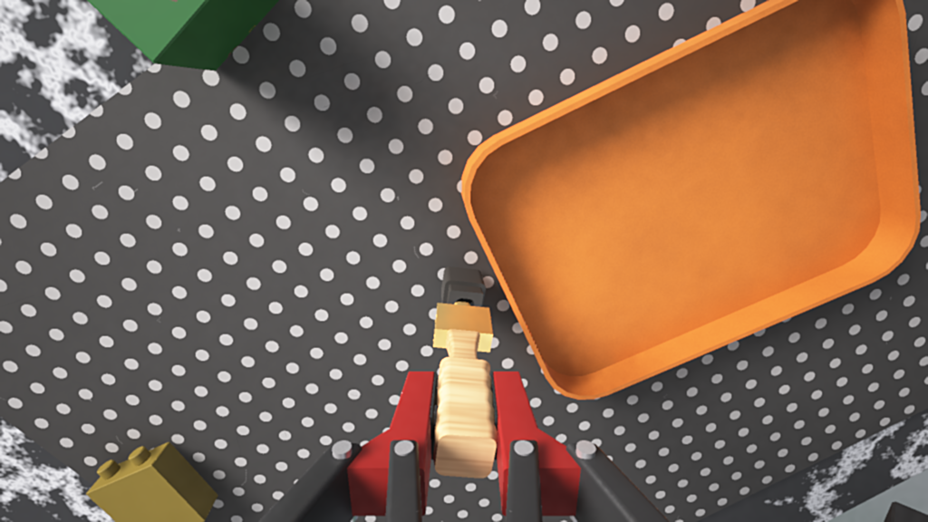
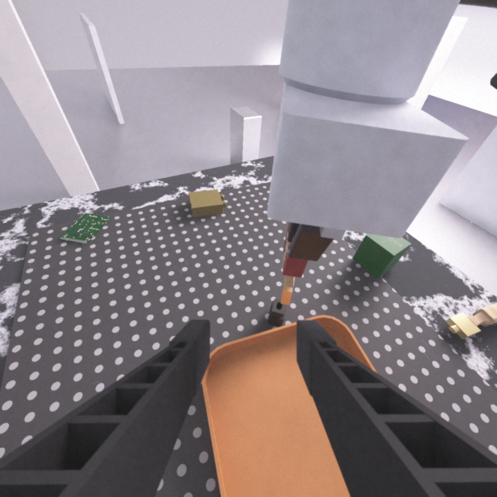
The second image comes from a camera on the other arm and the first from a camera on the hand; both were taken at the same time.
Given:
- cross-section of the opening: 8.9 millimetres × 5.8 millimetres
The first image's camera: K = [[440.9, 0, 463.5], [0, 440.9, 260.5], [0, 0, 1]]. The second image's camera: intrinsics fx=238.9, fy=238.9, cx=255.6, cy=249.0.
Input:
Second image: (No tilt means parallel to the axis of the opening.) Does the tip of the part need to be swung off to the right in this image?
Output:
No.

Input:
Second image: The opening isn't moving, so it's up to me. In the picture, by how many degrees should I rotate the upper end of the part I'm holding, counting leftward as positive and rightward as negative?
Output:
-4°

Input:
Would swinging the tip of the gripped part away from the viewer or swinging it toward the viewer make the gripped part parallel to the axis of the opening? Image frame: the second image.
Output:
away

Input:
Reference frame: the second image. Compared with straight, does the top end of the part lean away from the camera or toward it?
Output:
away

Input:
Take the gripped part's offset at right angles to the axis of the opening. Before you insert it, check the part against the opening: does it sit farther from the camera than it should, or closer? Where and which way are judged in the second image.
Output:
Farther

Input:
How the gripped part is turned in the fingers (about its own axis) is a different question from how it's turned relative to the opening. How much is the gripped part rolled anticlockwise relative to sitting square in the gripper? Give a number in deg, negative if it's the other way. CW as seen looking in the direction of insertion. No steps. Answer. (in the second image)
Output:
-7

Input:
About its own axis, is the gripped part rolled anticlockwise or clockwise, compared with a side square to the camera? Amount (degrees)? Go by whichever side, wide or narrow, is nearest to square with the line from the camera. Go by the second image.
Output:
Hard to tell from this view: somewhere between 8° clockwise and 28° anticlockwise. A closer look or another angle would help.
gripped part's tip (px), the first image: (462, 306)
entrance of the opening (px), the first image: (464, 304)
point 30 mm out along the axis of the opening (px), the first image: (470, 336)
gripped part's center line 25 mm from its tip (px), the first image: (462, 338)
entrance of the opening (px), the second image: (279, 305)
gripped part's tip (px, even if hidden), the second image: (285, 298)
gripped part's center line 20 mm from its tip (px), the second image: (288, 286)
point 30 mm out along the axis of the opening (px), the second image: (284, 289)
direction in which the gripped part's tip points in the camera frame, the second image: [-0.03, 0.73, 0.68]
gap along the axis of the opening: 11.7 mm
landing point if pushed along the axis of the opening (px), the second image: (283, 304)
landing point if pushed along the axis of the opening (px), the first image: (460, 295)

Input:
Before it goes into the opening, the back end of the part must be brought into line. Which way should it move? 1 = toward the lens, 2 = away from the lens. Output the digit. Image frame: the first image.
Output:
1

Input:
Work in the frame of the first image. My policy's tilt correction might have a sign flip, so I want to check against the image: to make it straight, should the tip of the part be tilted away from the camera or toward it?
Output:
The tip should be tilted away from the camera.

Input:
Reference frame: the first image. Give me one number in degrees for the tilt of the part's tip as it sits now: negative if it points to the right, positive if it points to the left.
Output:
-4°

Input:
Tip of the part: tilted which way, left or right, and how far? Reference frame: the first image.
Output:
4° to the right
